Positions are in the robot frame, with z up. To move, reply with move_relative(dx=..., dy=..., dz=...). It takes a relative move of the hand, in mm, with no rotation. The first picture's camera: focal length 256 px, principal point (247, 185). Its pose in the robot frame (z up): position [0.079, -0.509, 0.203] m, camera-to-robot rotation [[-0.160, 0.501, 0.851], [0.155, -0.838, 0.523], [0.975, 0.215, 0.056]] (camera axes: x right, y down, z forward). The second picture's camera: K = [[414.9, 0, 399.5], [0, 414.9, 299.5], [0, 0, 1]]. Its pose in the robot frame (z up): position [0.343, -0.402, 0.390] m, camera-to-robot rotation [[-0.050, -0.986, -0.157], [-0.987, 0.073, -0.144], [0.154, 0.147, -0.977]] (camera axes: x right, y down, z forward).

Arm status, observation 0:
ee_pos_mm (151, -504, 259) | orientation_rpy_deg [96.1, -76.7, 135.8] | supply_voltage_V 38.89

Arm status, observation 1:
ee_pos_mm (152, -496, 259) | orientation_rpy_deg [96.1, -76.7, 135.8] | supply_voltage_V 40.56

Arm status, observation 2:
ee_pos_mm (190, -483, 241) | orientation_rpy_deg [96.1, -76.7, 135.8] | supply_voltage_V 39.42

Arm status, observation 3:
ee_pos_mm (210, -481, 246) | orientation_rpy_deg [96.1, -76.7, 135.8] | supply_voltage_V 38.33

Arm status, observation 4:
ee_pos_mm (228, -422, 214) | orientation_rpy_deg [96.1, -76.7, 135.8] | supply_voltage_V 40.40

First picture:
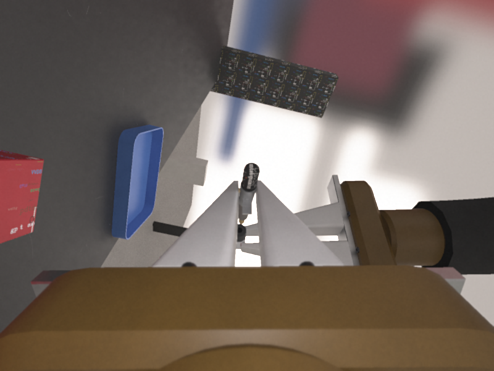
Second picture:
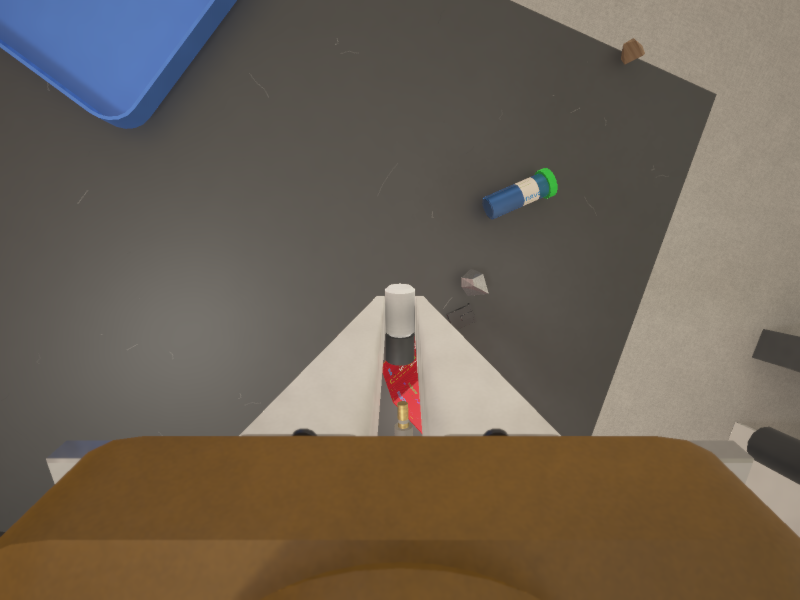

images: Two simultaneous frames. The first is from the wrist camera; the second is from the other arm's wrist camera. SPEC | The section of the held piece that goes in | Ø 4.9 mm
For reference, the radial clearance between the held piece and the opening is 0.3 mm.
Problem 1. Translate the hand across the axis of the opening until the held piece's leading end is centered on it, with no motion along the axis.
move_relative(dx=0, dy=1, dz=-2)

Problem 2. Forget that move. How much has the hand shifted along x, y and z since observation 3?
(18, 59, -32)
